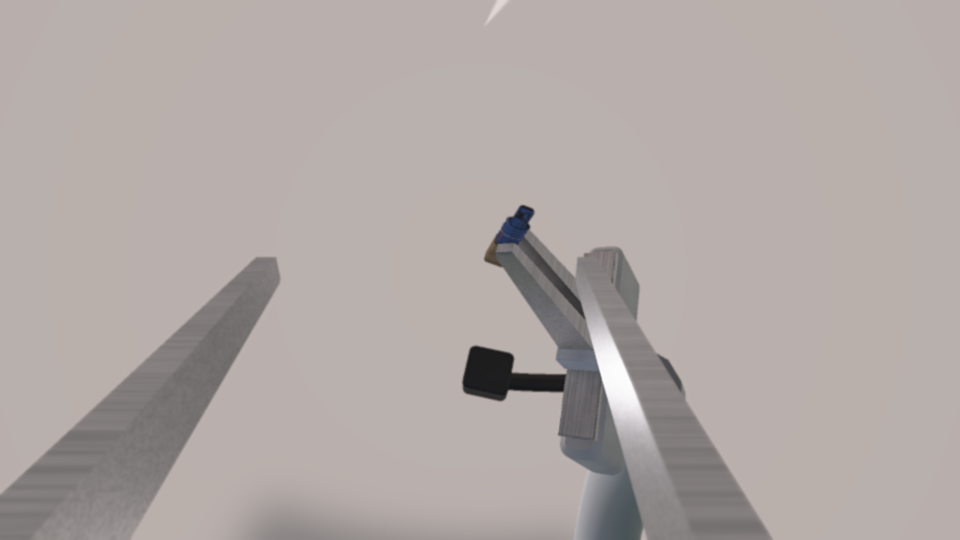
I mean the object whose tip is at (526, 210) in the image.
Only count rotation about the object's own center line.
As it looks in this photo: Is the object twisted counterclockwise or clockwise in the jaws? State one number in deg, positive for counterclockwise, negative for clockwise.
-3

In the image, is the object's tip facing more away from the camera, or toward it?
Toward
